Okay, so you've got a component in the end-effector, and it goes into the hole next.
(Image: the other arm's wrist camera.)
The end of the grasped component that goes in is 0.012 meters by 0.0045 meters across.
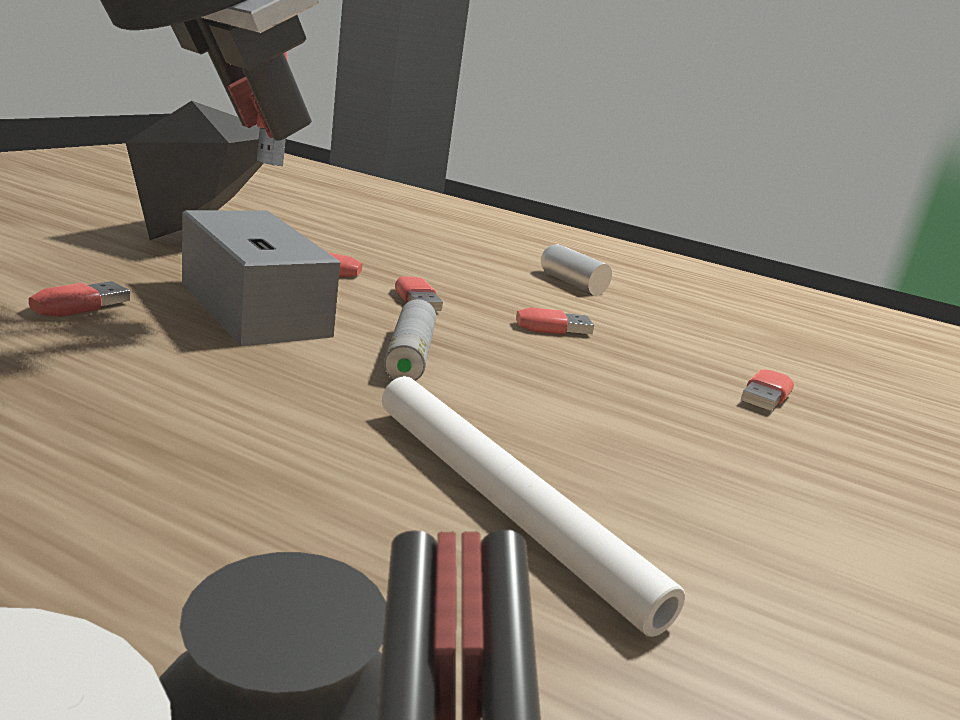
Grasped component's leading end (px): [269, 164]
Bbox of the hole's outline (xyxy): [249, 239, 274, 249]
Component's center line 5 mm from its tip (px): [271, 149]
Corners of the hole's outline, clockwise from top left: [249, 239], [261, 239], [274, 249], [261, 249]
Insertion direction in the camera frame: [-0.15, 0.91, 0.38]
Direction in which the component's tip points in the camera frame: [-0.15, 0.96, 0.24]
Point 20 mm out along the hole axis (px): [264, 190]
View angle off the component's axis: 87°
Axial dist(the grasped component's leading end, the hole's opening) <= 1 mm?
No
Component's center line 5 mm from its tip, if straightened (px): [270, 149]
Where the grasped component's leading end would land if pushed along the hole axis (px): [265, 243]
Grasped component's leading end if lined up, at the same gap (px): [265, 164]
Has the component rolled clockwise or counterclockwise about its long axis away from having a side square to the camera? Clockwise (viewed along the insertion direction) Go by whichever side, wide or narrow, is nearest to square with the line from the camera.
Counterclockwise
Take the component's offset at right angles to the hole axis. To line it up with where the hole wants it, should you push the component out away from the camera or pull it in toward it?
Pull in
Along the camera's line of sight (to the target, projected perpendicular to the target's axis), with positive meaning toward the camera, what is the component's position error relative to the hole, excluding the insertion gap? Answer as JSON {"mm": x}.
{"mm": -2.0}
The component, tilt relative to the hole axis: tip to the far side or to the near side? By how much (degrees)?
8° to the near side
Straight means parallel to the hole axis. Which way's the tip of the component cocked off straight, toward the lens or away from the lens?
Toward
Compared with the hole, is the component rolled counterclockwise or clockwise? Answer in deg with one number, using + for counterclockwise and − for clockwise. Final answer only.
+5
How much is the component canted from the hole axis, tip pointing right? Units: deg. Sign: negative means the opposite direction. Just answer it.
-2
